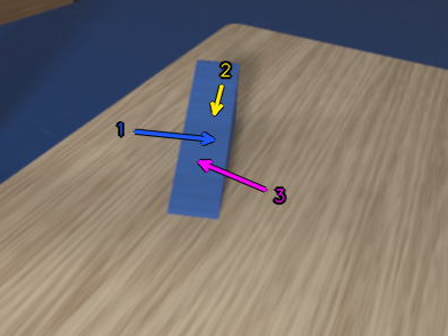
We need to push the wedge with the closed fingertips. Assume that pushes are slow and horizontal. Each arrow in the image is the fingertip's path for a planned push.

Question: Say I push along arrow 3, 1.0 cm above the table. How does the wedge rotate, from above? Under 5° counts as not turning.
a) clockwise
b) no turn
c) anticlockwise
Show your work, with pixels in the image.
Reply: The push goes from (264, 189) to (200, 162).
In the image, it goes mostly left.
The center of mass is at (209, 129). Projected to the push's height, it's at (209, 136).
The push's line passes below the center of mass.
Pushing left, below the center of mass, turns it clockwise.
Answer: a
